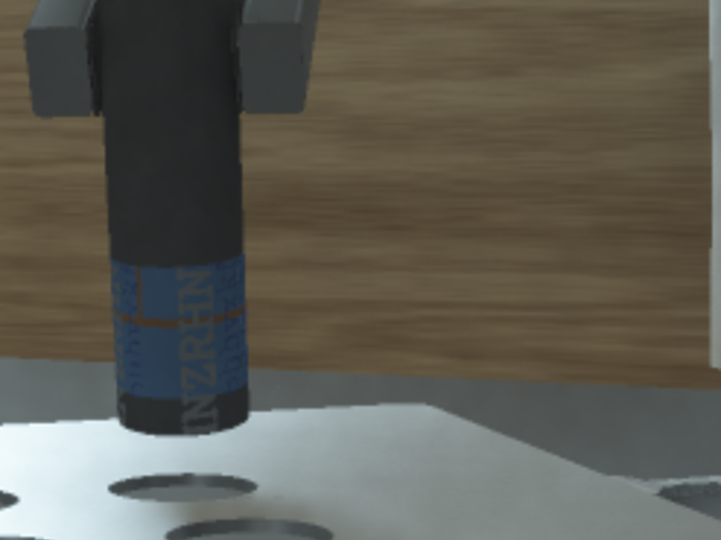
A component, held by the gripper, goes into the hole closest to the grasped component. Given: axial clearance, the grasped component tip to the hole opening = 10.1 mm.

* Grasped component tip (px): (183, 416)
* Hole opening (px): (182, 487)
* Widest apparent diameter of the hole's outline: 150 px
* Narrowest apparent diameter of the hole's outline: 28 px
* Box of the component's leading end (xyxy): [118, 397, 249, 436]
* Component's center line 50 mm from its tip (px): (169, 75)
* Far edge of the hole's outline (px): (182, 473)
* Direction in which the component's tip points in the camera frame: [0.05, 0.96, 0.27]
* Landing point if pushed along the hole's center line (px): (184, 484)
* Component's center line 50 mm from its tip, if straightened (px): (178, 71)

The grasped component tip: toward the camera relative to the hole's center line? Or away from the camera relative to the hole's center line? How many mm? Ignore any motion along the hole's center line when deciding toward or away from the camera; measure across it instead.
Hard to tell from this view: somewhere between 5.0 mm toward and 5.0 mm away. A closer look or another angle would help.

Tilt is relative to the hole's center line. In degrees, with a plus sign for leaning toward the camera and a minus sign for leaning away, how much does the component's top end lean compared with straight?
+8°

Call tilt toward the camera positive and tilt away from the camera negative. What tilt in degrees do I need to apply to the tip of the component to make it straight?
+8°

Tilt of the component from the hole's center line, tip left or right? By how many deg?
Right, 1 degree
